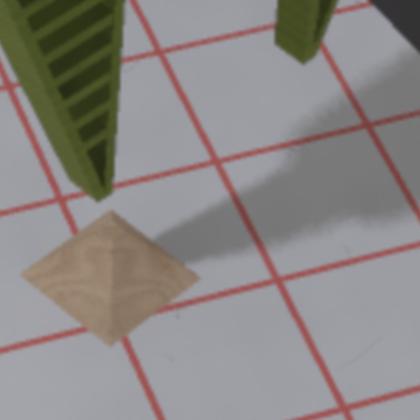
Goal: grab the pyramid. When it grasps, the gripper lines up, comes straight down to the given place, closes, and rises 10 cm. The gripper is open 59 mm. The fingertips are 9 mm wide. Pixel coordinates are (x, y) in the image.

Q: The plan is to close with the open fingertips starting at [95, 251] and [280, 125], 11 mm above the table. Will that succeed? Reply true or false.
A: false
